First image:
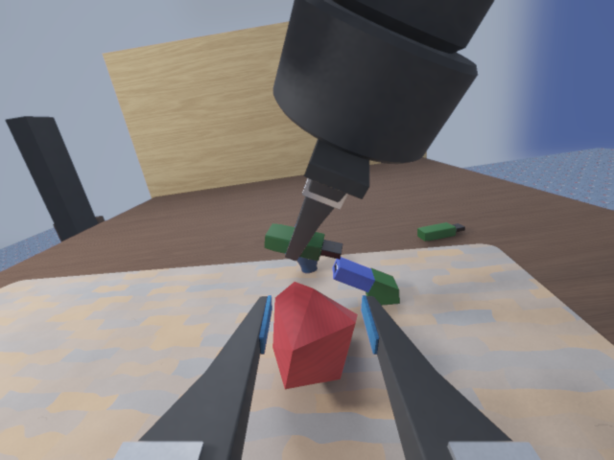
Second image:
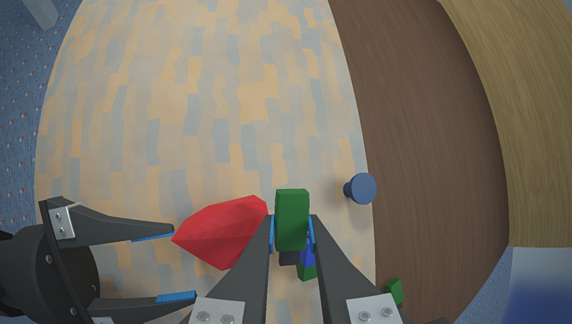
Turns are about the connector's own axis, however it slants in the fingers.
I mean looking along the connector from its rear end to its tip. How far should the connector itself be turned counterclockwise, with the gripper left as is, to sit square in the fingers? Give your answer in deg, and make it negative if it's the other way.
-10
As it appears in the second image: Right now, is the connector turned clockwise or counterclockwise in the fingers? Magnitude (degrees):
Counterclockwise, 10°
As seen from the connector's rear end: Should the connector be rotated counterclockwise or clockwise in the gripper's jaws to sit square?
Clockwise
